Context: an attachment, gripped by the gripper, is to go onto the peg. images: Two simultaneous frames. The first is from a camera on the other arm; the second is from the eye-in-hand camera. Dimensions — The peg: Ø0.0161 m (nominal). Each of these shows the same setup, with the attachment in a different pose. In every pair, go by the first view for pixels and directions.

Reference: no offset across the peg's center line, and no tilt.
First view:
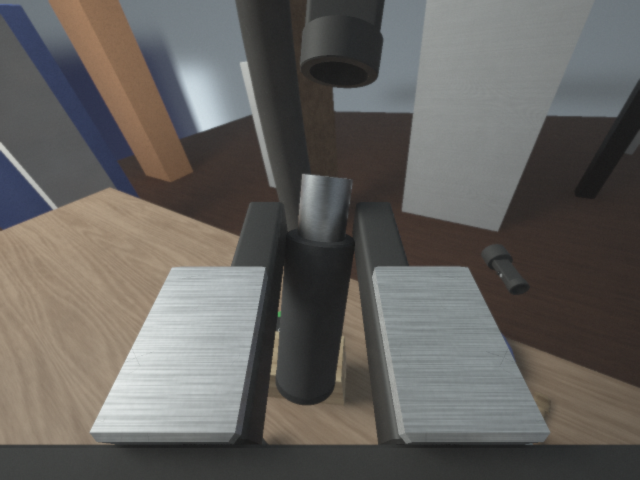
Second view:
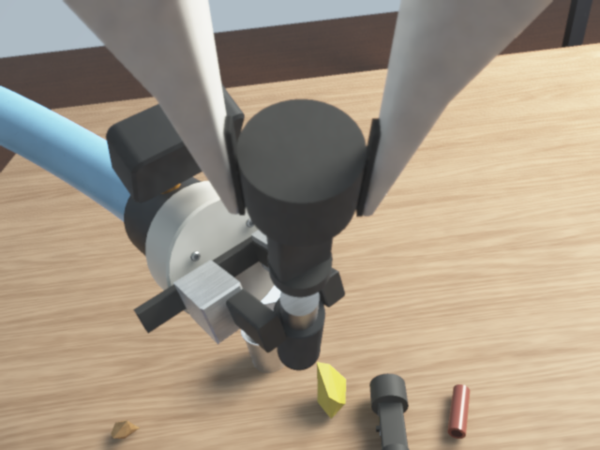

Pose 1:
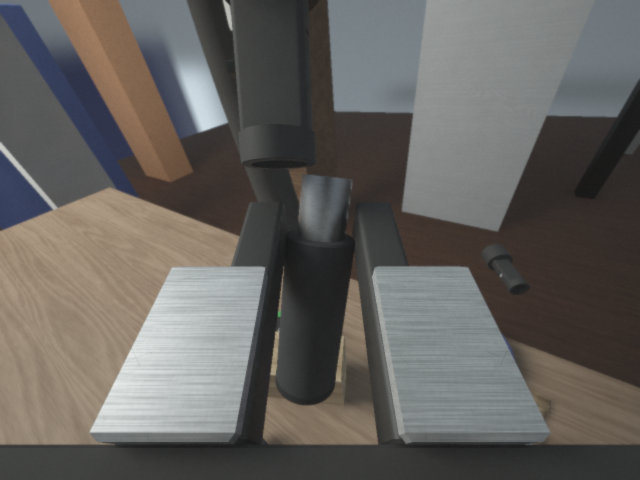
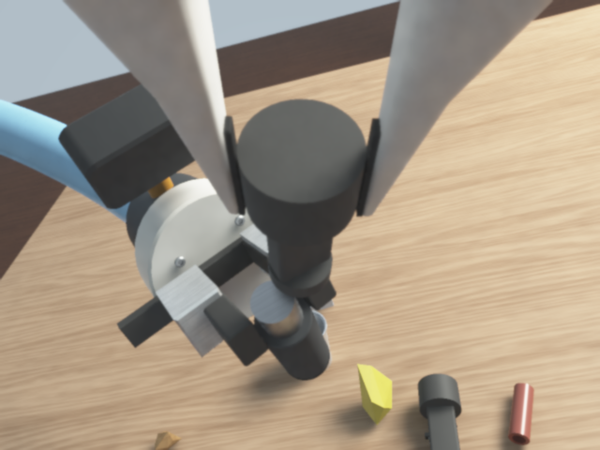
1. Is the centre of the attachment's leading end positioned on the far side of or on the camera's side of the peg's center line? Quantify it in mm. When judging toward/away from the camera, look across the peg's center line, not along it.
camera's side, 1.2 mm

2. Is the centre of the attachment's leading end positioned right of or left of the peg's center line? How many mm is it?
left, 15.1 mm
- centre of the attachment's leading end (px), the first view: [279, 164]
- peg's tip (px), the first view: [327, 176]
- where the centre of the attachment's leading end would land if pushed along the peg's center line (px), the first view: [279, 171]
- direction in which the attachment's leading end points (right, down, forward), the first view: [0.03, 0.99, 0.16]

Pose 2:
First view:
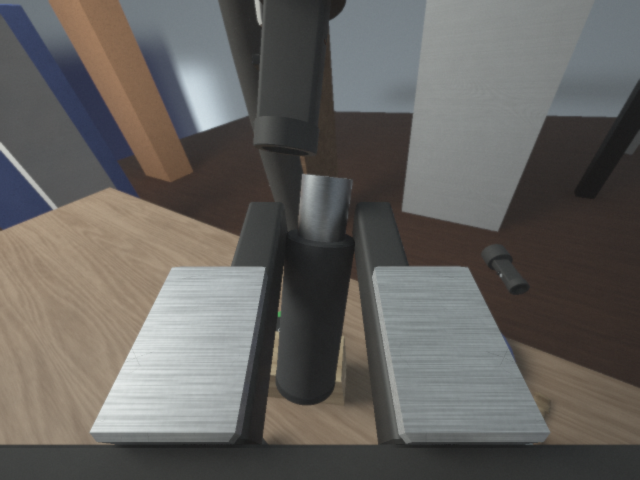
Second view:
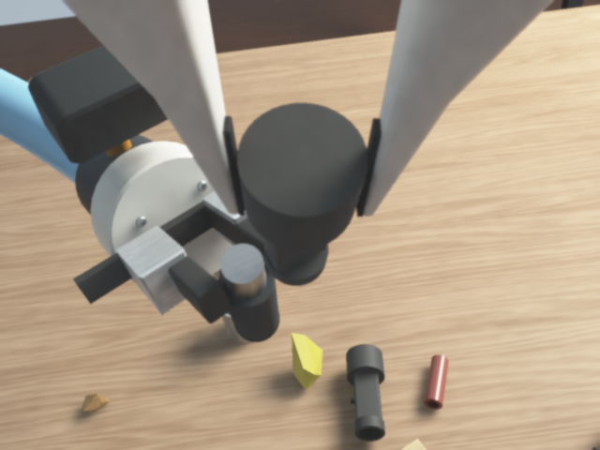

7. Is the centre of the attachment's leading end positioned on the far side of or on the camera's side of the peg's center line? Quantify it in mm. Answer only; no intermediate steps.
far side, 13.8 mm

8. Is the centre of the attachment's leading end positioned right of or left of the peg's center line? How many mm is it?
left, 14.7 mm
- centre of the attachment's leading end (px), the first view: [285, 151]
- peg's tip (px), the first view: [327, 176]
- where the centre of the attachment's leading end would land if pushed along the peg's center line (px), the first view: [284, 171]
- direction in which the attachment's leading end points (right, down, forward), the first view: [-0.12, 0.97, 0.20]

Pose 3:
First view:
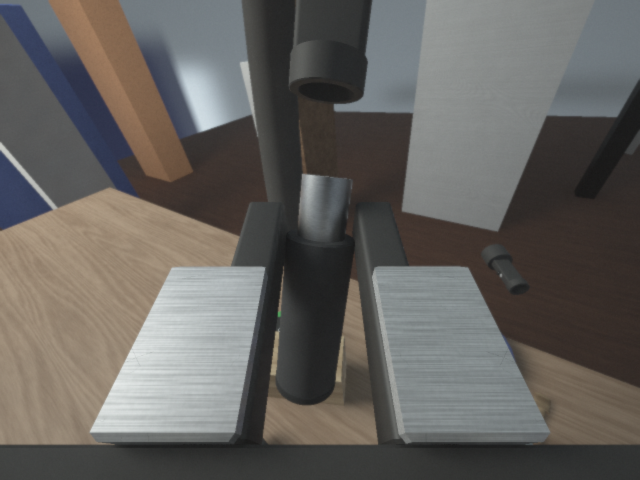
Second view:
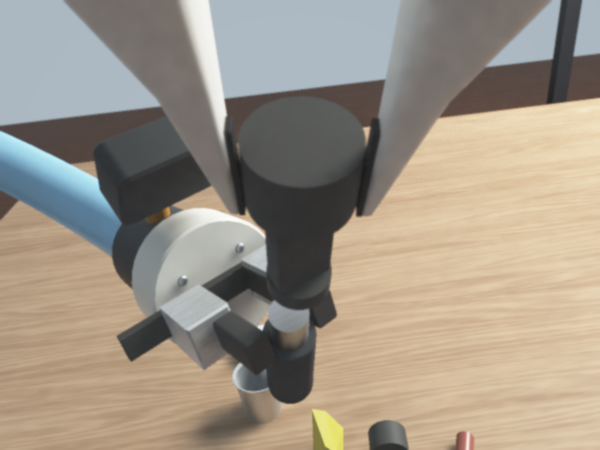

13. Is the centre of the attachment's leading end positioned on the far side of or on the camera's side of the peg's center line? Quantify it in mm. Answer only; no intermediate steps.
far side, 2.2 mm

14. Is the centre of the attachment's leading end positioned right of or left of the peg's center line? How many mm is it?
left, 3.1 mm
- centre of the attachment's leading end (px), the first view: [326, 93]
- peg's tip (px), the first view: [327, 176]
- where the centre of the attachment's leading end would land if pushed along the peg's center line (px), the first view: [317, 175]
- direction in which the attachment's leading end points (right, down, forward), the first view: [-0.10, 0.96, 0.25]
